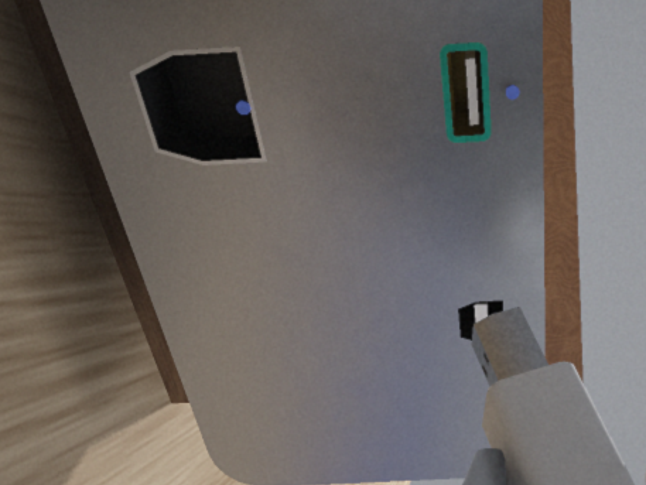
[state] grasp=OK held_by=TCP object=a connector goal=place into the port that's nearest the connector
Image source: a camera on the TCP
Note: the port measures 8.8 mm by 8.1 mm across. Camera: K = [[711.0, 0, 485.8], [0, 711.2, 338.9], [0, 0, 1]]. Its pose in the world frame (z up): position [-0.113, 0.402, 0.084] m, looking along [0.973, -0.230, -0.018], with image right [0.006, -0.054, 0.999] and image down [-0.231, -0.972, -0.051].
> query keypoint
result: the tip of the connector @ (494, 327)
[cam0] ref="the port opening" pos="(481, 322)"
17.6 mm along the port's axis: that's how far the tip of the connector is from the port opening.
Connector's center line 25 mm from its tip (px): (562, 474)
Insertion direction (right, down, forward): [-0.01, -0.56, 0.83]
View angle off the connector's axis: 60.3°
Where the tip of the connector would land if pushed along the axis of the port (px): (492, 270)
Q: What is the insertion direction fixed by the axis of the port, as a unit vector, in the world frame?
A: [0.93, 0.36, 0.00]
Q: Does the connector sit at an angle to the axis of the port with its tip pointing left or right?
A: Left
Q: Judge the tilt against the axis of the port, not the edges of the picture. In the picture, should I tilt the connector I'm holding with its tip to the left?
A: No
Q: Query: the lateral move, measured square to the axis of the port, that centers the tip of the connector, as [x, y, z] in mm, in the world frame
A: [3.7, -9.7, -2.4]
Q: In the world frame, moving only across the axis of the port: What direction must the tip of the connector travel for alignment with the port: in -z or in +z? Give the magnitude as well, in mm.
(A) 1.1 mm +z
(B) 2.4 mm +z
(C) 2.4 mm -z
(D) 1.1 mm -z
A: C
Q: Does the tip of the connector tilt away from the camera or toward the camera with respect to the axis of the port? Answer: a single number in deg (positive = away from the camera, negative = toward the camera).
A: -24.7
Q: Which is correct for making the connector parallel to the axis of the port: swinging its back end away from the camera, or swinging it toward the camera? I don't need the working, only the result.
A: Toward
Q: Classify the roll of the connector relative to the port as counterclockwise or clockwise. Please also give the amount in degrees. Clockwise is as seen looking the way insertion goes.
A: Clockwise, 2.4°
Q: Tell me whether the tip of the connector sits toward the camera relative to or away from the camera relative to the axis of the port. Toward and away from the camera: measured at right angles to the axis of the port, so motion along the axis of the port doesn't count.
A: Toward
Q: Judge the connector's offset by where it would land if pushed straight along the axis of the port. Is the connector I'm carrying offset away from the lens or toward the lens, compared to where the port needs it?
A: It's offset toward the lens.
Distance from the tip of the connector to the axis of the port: 10.7 mm
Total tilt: 31.2°
